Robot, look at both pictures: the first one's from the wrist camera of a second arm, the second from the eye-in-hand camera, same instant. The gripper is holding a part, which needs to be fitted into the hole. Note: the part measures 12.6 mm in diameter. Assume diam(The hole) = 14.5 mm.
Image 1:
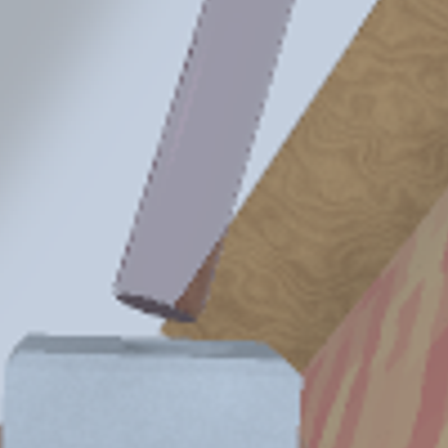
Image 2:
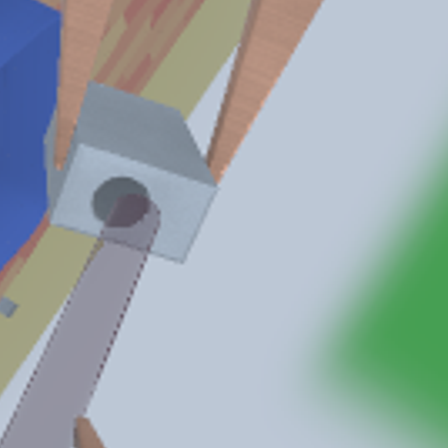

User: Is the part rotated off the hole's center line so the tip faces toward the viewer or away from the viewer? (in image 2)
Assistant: Toward
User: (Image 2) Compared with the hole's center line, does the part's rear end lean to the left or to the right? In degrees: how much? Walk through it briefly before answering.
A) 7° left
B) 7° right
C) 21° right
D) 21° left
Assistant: Tip at [137, 213]
50 mm back along its center line: [80, 343]
If it were straight, that would be at [165, 321]
The difference has a component of 88.2 px to the left
At about 4.84 px/mm, that's 88.2 / 4.84 = 18.2 mm
Its rear end leans asin(18.2 / 50) = 21° that way, so its tip points to the right
Final answer: D
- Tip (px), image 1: [155, 308]
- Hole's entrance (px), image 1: [178, 347]
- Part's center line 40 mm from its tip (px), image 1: [234, 50]
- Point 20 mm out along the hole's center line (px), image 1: [184, 202]
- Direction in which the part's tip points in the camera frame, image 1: [-0.30, 0.95, -0.09]
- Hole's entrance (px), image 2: [120, 203]
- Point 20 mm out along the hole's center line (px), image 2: [129, 240]
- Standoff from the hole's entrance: 5.4 mm
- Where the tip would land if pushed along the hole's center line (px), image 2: [135, 203]
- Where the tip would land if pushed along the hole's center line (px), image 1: [153, 347]
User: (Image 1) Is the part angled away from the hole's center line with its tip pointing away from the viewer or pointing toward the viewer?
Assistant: Toward
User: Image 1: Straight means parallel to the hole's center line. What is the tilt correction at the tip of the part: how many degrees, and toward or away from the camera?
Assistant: 16° away from the camera
